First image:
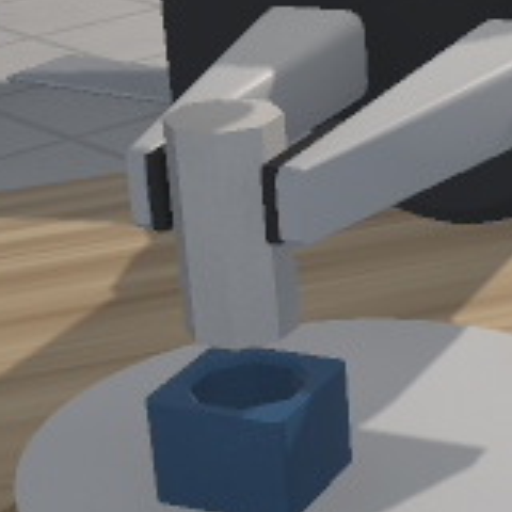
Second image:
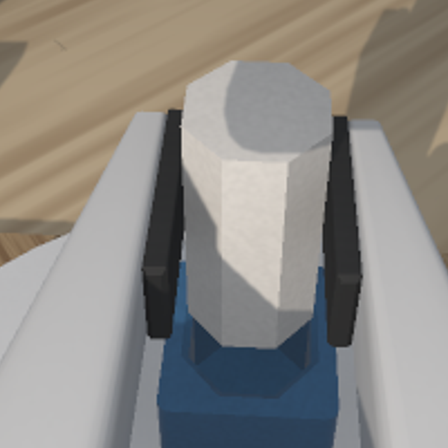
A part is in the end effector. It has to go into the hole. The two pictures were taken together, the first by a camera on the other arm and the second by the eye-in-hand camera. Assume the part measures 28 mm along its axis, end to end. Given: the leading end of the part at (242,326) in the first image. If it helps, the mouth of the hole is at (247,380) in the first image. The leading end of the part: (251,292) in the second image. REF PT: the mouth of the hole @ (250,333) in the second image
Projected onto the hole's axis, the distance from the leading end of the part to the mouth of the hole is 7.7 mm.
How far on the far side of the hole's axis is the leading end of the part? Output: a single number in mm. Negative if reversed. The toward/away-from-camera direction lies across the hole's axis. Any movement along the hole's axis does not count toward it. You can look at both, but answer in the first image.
-0.2

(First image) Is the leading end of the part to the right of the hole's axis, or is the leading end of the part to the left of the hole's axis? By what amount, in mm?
0.1 mm right
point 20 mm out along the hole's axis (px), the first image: (233,236)
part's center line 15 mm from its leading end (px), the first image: (232,215)
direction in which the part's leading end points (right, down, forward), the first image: [0.04, 0.89, 0.46]
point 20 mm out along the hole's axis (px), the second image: (255,220)
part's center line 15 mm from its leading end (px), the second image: (254,202)
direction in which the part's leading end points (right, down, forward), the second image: [-0.02, 0.81, 0.59]
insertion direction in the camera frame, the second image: [-0.02, 0.81, 0.59]
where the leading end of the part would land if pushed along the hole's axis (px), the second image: (249,332)
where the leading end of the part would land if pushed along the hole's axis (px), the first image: (247,381)

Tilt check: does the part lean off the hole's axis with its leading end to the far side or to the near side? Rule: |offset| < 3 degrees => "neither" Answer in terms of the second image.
neither
